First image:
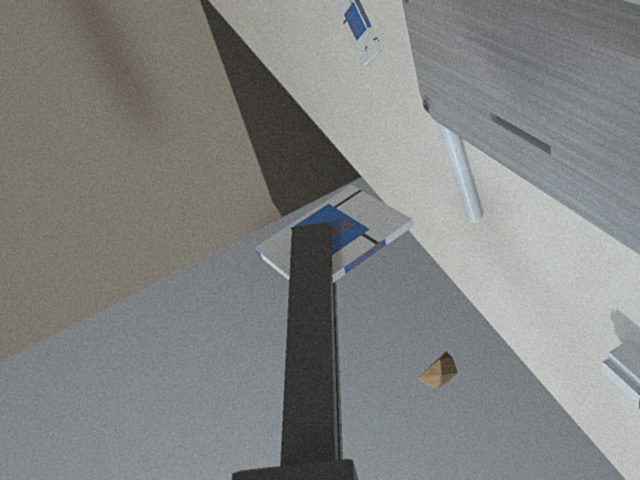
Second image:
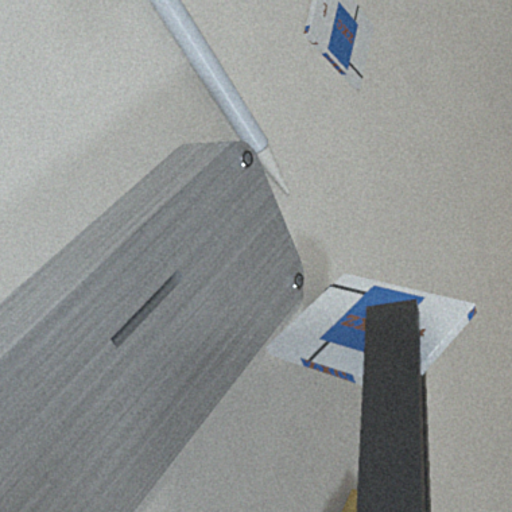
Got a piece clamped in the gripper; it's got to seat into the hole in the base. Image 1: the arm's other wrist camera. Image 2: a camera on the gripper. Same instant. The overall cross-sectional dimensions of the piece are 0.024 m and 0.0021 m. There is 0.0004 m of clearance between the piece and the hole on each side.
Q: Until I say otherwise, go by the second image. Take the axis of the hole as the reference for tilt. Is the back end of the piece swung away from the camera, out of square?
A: No

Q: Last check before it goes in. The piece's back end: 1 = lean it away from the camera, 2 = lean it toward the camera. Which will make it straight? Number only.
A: 1

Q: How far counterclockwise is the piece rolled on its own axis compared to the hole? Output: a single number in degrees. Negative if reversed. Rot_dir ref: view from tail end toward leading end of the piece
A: 0

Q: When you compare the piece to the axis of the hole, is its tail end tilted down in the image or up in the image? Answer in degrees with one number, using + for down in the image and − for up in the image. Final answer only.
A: 9

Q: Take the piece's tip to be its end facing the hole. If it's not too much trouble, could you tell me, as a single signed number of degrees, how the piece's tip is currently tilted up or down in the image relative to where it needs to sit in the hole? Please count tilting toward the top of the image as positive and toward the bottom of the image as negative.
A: +9°
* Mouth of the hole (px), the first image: (518, 132)
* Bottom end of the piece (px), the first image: (381, 203)
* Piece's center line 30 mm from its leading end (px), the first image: (287, 267)
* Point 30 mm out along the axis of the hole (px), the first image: (422, 182)
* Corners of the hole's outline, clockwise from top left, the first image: (489, 111), (550, 146), (551, 155), (490, 120)
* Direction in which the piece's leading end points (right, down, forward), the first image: [0.78, -0.52, 0.34]
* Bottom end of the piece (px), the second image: (307, 312)
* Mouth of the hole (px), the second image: (148, 307)
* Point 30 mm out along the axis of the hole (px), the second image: (257, 313)
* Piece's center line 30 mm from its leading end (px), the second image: (431, 346)
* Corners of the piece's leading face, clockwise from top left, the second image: (265, 346), (343, 273), (346, 281), (269, 354)
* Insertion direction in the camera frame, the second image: [-0.87, -0.05, 0.48]
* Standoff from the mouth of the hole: 0.0420 m
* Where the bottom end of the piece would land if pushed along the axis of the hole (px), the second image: (150, 303)
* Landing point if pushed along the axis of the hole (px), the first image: (517, 132)

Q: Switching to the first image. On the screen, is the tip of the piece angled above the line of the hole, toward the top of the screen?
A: Yes

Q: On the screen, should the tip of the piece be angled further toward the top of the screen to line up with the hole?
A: No
